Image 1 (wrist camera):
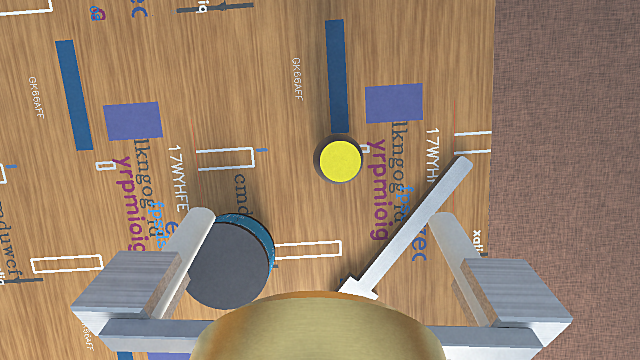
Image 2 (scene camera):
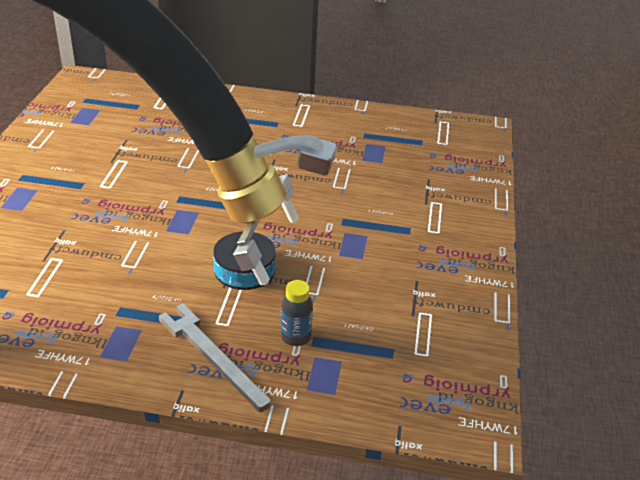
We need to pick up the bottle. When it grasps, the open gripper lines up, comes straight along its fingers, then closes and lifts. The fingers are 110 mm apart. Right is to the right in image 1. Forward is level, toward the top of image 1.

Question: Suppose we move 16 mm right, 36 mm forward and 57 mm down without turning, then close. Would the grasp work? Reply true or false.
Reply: true

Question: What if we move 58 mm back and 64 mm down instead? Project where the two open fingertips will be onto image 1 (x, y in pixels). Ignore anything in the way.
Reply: (253, 261) and (390, 264)

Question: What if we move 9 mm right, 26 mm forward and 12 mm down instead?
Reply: (239, 162) and (436, 166)
